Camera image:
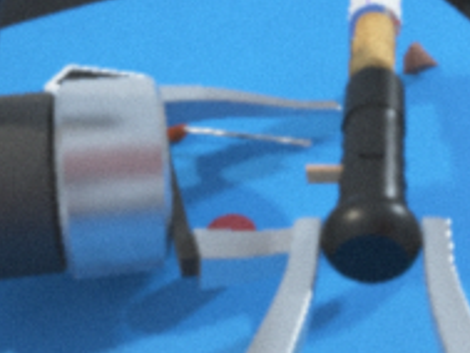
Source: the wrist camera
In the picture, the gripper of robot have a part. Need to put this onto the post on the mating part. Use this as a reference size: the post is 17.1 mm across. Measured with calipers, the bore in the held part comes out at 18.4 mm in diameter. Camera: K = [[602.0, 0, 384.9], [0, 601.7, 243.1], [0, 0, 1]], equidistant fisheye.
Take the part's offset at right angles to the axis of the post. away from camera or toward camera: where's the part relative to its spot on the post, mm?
toward camera, 4.3 mm
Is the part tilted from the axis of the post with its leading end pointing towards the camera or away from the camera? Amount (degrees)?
0 degrees
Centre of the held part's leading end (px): [374, 91]
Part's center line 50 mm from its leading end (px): [372, 181]
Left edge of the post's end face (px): [355, 78]
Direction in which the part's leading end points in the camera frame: [0.00, -0.73, 0.68]
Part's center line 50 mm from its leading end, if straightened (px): [372, 181]
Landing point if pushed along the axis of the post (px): [375, 69]
